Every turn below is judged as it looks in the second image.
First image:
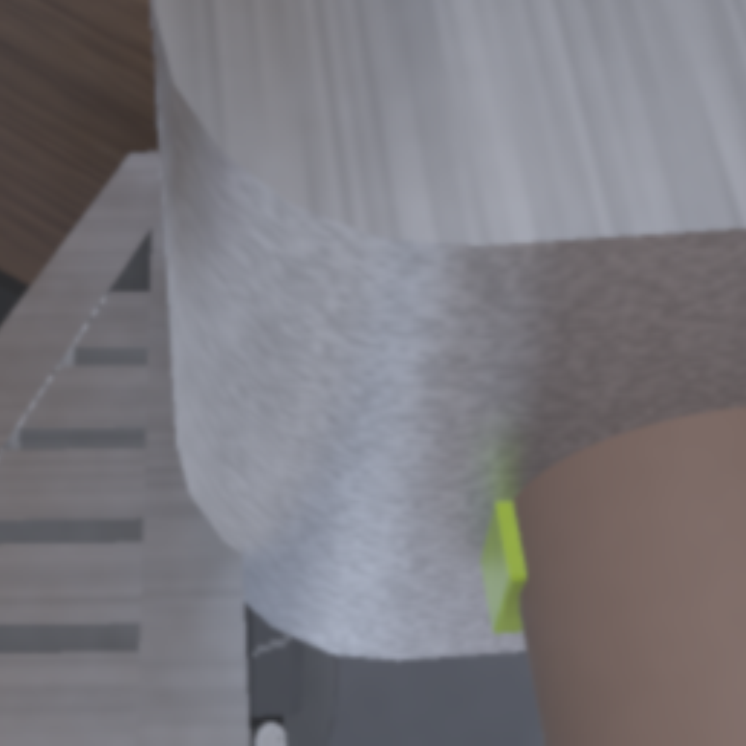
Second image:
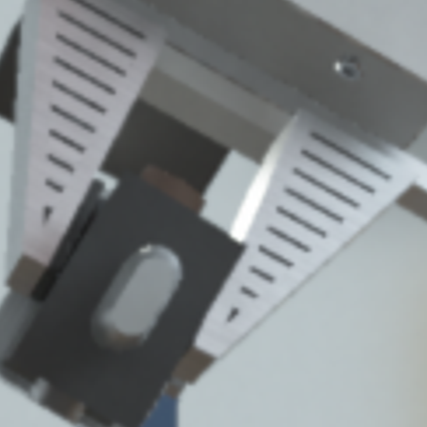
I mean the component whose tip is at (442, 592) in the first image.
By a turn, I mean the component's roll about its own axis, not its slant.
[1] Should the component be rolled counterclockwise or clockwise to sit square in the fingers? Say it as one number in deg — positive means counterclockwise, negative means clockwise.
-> +3
